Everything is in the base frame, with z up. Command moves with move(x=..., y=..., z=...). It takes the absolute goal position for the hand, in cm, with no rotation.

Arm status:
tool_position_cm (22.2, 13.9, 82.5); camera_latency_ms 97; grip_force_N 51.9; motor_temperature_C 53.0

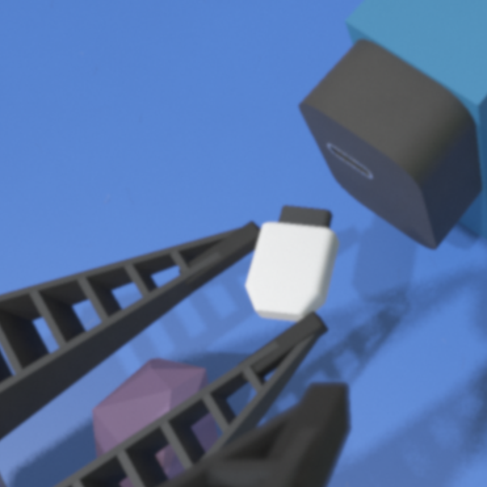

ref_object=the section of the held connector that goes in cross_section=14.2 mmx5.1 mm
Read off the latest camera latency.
97 ms
